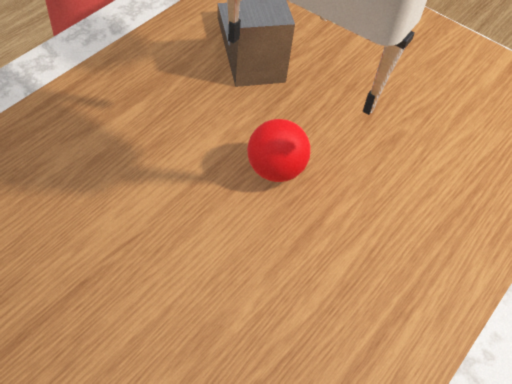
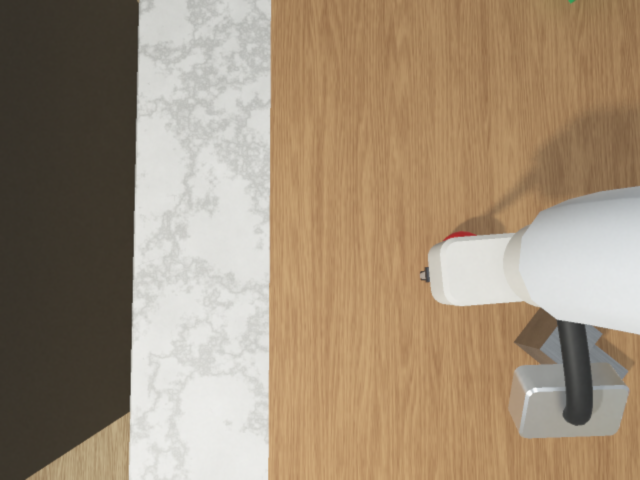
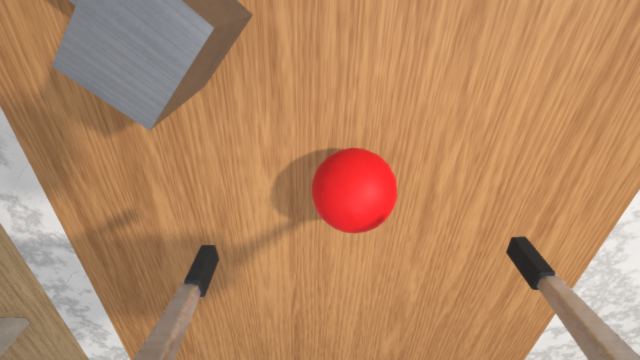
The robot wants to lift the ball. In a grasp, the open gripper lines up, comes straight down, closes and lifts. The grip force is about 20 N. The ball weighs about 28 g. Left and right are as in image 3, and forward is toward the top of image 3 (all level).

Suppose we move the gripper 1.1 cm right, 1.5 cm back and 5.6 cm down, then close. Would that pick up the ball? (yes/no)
yes
